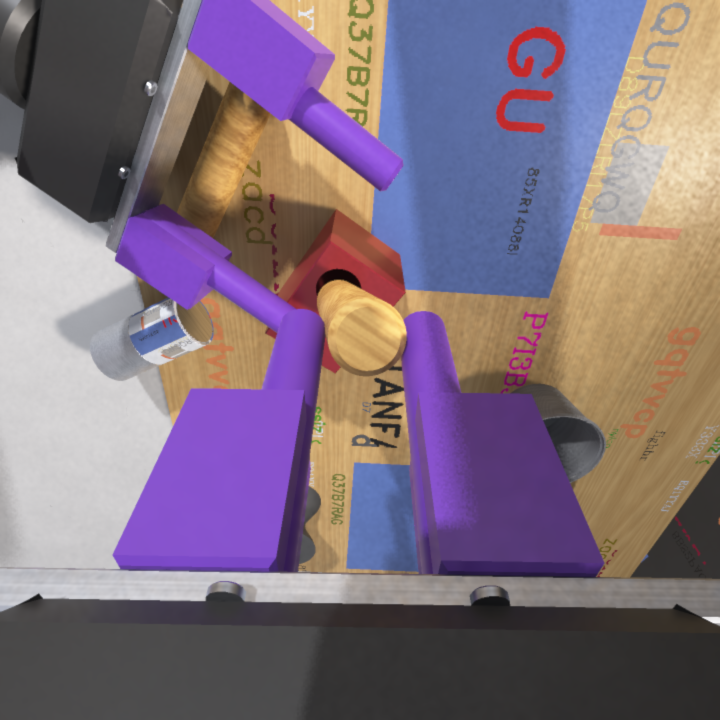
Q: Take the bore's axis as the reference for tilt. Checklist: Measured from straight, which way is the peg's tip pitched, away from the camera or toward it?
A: The tip is pitched 23° away from the camera.
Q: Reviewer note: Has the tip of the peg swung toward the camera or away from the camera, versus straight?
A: The tip has swung 23° away from the camera.
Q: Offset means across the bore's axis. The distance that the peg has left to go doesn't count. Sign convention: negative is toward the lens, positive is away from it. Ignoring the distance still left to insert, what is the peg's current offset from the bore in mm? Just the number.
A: 4.4
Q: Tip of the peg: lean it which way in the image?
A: Right
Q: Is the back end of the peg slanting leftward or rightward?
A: It slants rightward.
